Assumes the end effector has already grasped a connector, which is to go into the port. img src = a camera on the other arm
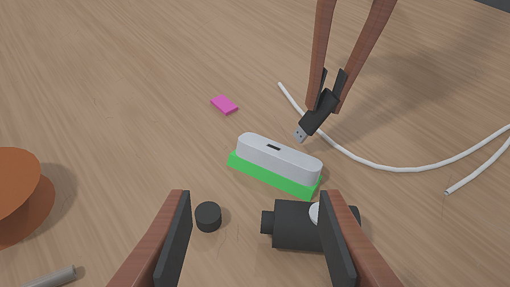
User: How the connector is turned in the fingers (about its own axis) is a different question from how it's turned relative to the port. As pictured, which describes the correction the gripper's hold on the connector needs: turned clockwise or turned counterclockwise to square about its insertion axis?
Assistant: It needs to be turned clockwise.
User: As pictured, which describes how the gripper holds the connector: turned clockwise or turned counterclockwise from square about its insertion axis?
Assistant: It's held turned counterclockwise from square.
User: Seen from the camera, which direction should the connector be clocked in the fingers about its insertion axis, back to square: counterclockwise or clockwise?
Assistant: clockwise
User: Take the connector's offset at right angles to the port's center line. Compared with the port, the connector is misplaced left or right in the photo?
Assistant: Right
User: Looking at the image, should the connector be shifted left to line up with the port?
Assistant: Yes
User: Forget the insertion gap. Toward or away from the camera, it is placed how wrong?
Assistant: Too far away from the camera
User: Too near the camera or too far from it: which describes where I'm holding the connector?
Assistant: Too far from it.
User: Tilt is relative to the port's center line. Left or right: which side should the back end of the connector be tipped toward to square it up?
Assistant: Left
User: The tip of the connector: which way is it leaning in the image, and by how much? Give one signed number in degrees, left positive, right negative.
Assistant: 20°
